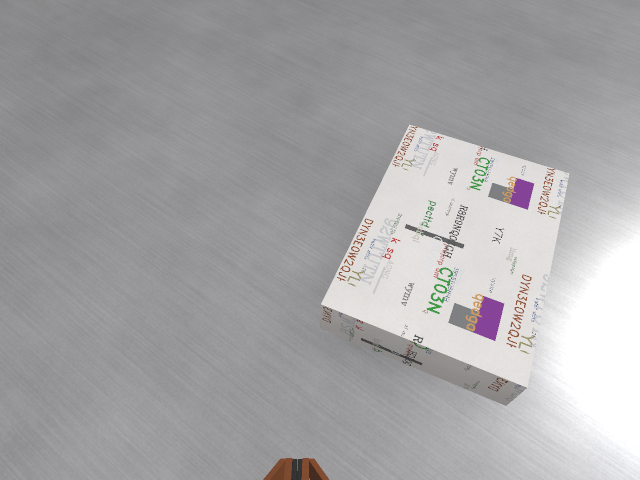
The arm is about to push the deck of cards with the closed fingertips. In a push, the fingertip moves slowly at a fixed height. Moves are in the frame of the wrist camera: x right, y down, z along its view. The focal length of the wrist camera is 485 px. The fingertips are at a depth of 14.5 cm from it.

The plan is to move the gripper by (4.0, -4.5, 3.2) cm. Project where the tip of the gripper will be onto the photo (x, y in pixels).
(411, 303)

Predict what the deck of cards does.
It slides along with almost no turn.

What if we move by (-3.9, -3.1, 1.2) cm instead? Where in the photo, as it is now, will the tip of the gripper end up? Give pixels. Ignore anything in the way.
(177, 354)
